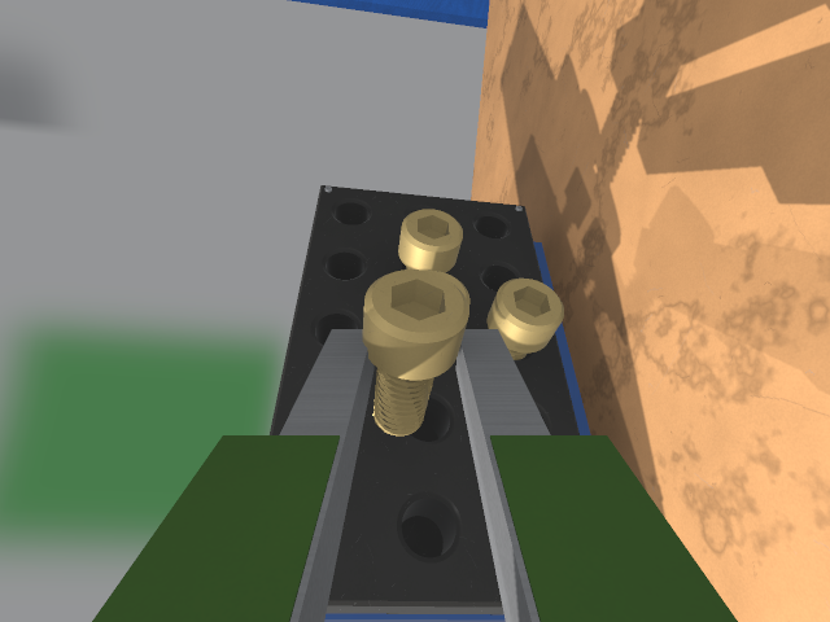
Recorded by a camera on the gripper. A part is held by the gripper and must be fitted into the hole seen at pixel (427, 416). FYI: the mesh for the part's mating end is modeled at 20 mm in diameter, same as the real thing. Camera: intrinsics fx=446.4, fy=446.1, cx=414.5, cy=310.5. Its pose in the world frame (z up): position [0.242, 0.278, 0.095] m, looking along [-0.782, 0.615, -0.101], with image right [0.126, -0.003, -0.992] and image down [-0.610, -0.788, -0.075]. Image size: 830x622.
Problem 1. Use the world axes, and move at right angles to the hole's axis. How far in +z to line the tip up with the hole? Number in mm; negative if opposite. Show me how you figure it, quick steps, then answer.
Move right ≈ 11.5 mm, along [0.00, -0.26, -0.97]
Move away from the camera ≈ 11.1 mm, along [0.00, 0.97, -0.26]
z: 11.5 × -0.97 + 11.1 × -0.26 = -14.0 mm
Answer: -14.0
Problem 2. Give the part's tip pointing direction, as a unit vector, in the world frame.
[-0.99, -0.14, -0.01]
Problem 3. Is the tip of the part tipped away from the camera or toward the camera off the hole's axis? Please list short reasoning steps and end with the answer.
If it were straight, the part would be seen about 25° from end-on
It's seen about 33° from end-on
Its rear end leans 33 - 25 = 8° away from the camera, so its tip points toward the camera
Answer: toward
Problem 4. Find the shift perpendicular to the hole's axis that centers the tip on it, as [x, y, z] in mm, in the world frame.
[0.0, 7.8, -14.0]
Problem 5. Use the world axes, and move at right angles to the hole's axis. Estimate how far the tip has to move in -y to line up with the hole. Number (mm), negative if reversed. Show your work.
Move right ≈ 11.5 mm, along [0.00, -0.26, -0.97]
Move away from the camera ≈ 11.1 mm, along [0.00, 0.97, -0.26]
y: 11.5 × -0.26 + 11.1 × 0.97 = 7.8 mm
Answer: -7.8
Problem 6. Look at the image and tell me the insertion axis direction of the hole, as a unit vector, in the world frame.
[-1.00, 0.00, 0.00]
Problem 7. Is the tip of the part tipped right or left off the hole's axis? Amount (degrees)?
2° right
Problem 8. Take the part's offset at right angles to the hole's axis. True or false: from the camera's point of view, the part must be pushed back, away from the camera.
True
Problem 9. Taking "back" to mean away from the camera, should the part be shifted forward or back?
back
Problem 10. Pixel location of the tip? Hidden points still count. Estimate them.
(398,414)
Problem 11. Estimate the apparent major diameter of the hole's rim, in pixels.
48
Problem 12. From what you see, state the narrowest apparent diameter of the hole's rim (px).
44
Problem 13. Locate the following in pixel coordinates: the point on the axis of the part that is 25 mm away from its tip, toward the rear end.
(405,374)
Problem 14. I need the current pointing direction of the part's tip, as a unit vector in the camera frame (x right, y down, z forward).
[-0.12, 0.71, 0.69]
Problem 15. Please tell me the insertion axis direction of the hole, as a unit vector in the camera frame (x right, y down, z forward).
[-0.13, 0.61, 0.78]
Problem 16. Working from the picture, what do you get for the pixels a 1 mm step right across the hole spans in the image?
2.3
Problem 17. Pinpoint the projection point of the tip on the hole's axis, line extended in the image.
(433,398)
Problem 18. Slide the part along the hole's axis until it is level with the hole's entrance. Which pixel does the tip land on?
(394,432)
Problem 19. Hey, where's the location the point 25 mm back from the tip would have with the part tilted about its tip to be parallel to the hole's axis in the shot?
(405,383)
